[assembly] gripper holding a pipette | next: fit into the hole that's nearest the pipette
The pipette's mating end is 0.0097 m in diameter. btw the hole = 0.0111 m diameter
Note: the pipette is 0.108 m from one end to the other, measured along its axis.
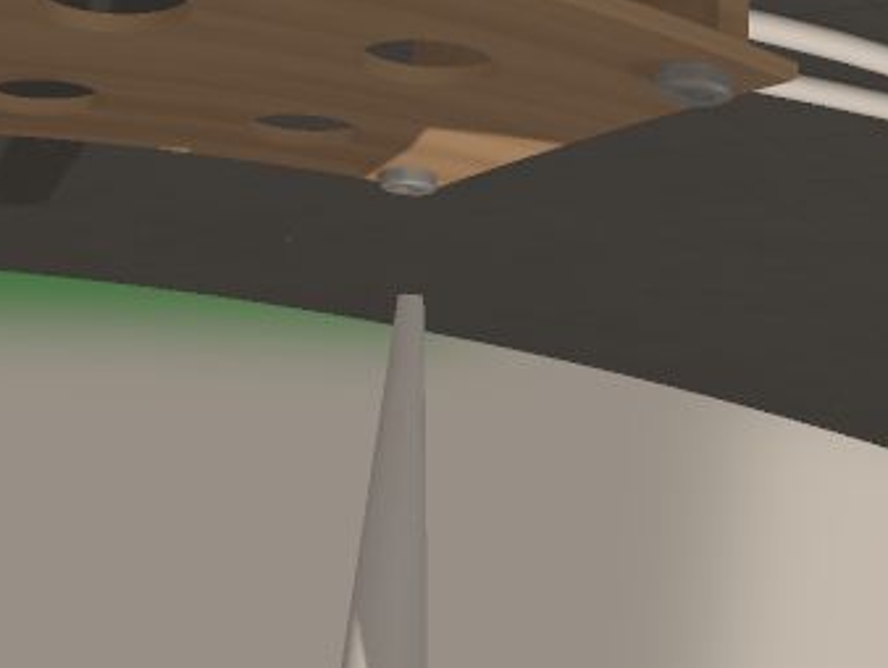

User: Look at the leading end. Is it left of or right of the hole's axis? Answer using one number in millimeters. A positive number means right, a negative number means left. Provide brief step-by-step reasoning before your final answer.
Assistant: Leading end at [410, 296], hole at [427, 63]
Gap along the axis ≈ 19.5 mm
Pushed straight in, it lands at [426, 65]
Its miss has a component of 0.8 px left
Scale that way ≈ 12.91 px/mm
Offset = 0.8 / 12.91 = 0.1 mm
Answer: -0.1
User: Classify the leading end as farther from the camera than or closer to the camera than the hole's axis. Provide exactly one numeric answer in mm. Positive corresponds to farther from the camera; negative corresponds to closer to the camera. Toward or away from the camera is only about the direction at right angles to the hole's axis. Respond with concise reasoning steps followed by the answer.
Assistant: Leading end at [410, 296], hole at [427, 63]
Gap along the axis ≈ 19.5 mm
Pushed straight in, it lands at [426, 65]
Its miss has a component of 2.1 px farther from the camera
Scale that way ≈ 3.95 px/mm
Offset = 2.1 / 3.95 = 0.5 mm
Answer: 0.5
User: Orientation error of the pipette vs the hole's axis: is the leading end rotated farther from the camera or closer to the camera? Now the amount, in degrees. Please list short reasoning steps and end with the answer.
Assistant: If it were straight, the pipette would be seen about 81° from end-on
It's seen about 81° from end-on
Its tail end leans 81 - 81 = 0°
Answer: 0°
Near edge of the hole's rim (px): [428, 40]
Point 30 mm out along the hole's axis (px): [402, 425]
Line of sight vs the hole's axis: 71°
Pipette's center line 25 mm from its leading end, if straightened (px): [388, 608]
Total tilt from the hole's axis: 0°
